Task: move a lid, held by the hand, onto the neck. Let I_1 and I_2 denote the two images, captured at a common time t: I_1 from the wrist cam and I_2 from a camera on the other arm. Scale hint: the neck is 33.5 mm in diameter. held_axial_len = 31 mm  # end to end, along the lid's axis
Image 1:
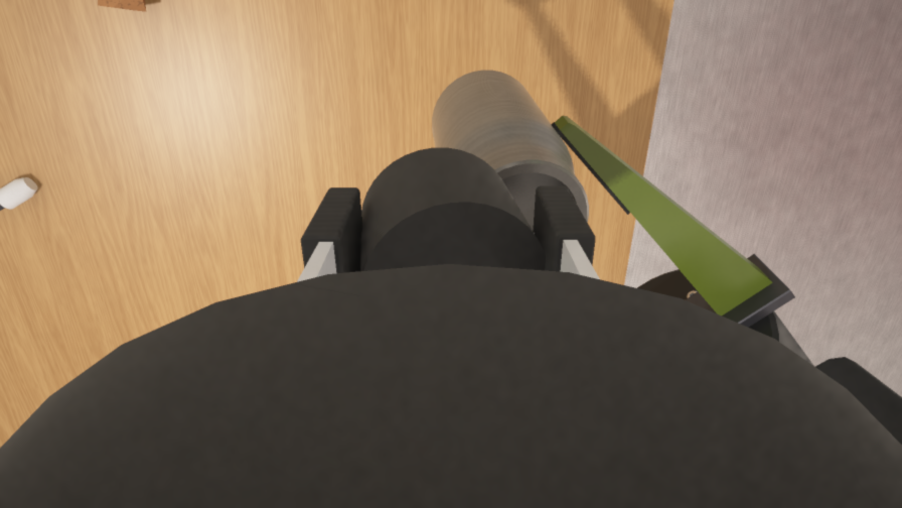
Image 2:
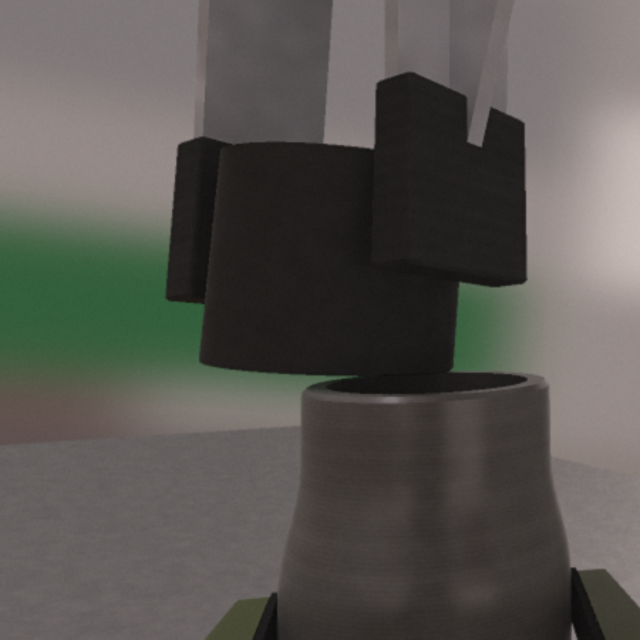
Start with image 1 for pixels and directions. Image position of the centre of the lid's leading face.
(437, 220)
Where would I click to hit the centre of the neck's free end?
(525, 222)
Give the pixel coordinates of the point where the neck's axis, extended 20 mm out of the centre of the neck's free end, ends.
(543, 265)
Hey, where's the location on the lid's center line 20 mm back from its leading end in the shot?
(448, 260)
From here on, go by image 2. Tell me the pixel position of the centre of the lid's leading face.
(331, 364)
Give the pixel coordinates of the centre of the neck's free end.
(429, 382)
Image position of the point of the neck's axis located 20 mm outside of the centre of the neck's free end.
(429, 238)
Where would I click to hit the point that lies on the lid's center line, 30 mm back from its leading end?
(347, 174)
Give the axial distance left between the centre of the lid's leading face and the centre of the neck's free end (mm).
1.5 mm
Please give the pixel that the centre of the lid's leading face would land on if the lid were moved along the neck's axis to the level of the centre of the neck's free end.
(331, 374)
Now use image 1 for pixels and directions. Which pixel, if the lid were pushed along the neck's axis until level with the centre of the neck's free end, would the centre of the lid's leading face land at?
(436, 217)
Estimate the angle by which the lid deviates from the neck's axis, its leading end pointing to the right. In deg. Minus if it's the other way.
-4
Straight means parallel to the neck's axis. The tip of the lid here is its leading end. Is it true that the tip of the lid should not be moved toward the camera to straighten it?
No
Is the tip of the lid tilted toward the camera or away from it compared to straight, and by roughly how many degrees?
Away from the camera, 2°
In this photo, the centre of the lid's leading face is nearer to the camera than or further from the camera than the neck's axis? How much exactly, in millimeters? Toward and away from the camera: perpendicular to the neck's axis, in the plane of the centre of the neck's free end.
Nearer, 8.5 mm
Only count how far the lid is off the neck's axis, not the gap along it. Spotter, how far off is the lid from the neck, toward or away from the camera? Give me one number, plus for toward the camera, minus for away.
+8.5 mm
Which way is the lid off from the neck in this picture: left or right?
left
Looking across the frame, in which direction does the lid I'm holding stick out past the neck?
To the left.
